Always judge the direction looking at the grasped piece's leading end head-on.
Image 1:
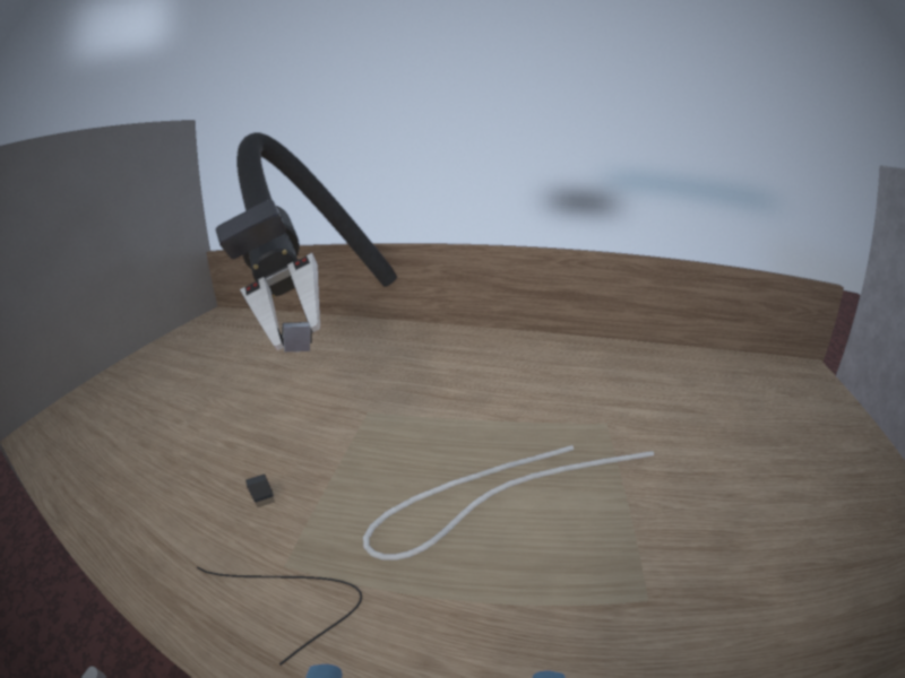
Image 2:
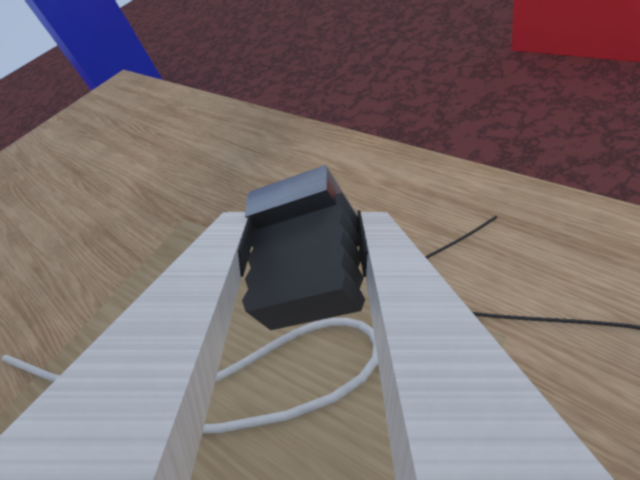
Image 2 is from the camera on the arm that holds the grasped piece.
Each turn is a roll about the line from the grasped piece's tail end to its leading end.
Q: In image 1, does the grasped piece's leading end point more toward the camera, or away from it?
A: Toward

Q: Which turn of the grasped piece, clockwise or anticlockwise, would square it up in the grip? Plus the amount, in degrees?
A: Anticlockwise, 26°
